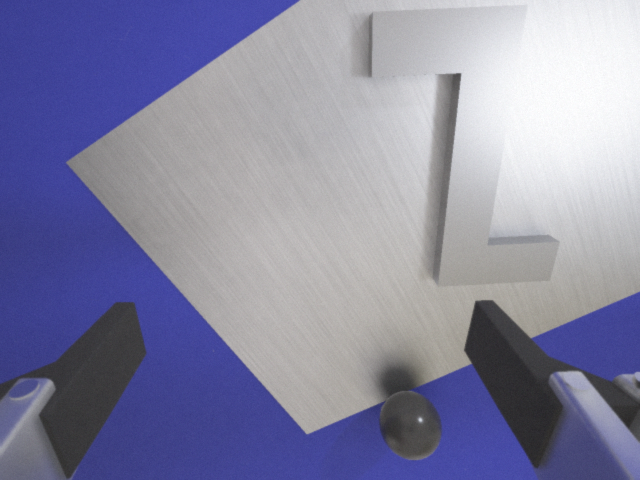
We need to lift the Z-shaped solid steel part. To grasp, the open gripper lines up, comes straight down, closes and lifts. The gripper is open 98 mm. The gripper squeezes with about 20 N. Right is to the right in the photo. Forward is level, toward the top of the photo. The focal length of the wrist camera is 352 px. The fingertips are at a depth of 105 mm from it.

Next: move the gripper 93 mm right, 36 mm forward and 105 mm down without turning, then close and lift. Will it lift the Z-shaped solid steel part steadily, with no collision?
Yes.

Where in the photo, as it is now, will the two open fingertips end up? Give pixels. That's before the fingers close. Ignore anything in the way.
(388, 144) and (567, 146)

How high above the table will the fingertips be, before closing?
5 mm

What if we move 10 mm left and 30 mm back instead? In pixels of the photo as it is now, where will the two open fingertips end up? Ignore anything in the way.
(129, 403) and (424, 398)

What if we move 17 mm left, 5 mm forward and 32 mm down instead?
(128, 265) and (391, 264)
